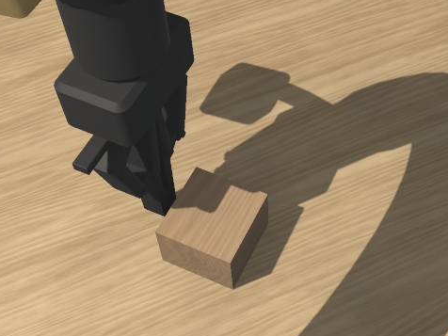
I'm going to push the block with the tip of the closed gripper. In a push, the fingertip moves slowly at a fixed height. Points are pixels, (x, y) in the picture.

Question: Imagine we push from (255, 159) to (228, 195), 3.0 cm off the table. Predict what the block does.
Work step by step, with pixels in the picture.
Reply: In the picture, it goes mostly down.
The center of mass is at (214, 227). Projected to the push's height, it's at (213, 217).
The push's line passes through the center of mass.
Pushing down, through the center of mass, slides it with almost no turn.
Answer: It slides along with almost no turn.
